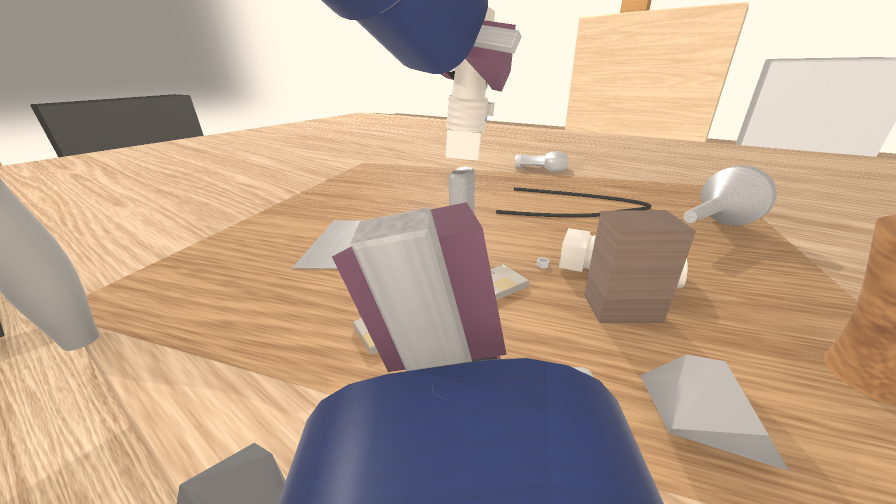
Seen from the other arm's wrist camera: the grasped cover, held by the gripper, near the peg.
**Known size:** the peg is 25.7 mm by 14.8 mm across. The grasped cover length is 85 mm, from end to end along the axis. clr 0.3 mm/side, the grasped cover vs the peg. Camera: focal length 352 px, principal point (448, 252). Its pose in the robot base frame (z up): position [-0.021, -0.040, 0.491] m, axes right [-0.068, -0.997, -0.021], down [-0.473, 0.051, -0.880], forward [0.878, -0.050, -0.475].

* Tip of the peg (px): (461, 170)
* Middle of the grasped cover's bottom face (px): (463, 154)
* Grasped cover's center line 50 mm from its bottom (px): (470, 76)
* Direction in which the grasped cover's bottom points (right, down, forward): [-0.07, 0.89, 0.45]
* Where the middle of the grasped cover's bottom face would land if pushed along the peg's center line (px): (463, 169)
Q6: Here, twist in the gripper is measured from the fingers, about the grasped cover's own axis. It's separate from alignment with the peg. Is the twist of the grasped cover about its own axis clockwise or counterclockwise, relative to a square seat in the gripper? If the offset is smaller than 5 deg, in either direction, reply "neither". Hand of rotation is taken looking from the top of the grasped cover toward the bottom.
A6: Counterclockwise
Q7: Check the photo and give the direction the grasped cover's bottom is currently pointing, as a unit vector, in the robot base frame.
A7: [-0.02, 0.10, -1.00]
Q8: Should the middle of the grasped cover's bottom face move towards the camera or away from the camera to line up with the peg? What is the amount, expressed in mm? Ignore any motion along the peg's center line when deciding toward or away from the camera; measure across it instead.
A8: Unclear from this view: somewhere between 11.0 mm towards and 0.0 mm. I'd look again from closer, or from another side.
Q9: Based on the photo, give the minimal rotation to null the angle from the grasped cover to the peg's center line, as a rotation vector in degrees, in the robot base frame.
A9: [-6, -1, 0]
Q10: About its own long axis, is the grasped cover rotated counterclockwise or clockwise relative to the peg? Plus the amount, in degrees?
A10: Counterclockwise, 20 deg
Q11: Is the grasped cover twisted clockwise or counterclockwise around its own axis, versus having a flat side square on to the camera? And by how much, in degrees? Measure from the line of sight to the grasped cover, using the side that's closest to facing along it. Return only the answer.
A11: Clockwise, 3 deg
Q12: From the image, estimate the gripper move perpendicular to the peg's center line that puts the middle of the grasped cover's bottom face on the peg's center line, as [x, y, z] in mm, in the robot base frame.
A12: [-2.2, 1.2, 0.0]
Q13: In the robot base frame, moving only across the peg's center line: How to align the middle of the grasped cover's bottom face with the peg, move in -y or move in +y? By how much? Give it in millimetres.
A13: +y, 1.2 mm
